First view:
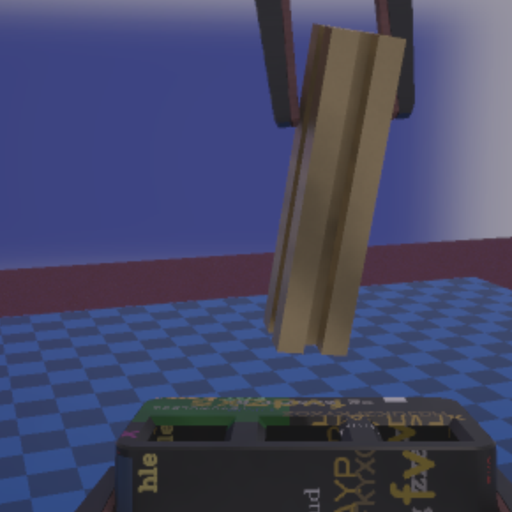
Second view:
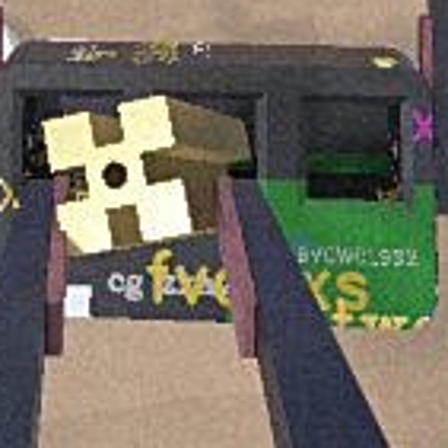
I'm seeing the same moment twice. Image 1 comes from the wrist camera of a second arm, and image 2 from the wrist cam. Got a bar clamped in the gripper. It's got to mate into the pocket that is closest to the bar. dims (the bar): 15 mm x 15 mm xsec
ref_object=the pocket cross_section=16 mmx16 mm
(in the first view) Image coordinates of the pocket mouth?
[303, 427]

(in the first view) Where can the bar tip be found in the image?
[303, 338]

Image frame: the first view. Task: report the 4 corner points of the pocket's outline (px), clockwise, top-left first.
[266, 417], [337, 417], [343, 438], [264, 438]

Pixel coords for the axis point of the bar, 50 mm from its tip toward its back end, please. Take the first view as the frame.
[343, 110]

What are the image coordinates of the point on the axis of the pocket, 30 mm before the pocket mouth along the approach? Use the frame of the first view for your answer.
[302, 286]

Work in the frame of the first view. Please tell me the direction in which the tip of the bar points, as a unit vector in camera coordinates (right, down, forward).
[-0.16, 0.97, 0.19]

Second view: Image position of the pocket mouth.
[209, 150]

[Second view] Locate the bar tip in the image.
[208, 180]

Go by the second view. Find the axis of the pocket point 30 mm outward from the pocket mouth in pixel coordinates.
[209, 199]

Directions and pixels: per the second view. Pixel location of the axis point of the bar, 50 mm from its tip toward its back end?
[143, 176]

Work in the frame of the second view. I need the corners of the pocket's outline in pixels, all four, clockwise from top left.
[162, 101], [256, 103], [257, 200], [163, 197]

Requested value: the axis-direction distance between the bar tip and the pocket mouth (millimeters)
18.8 mm

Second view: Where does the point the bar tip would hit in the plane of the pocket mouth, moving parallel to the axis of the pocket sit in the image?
[208, 151]

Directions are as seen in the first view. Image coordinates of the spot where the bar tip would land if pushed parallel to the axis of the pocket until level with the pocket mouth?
[303, 427]

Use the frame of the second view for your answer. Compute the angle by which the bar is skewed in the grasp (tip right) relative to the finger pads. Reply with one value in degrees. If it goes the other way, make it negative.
13

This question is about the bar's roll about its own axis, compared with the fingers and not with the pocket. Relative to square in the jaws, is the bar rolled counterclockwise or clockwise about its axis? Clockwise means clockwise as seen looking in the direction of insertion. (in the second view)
counterclockwise

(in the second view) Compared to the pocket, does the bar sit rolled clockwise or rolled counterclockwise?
counterclockwise

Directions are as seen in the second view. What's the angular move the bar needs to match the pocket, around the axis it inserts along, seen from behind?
14 degrees clockwise

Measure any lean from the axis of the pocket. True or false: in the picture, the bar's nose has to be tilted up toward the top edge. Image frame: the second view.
True
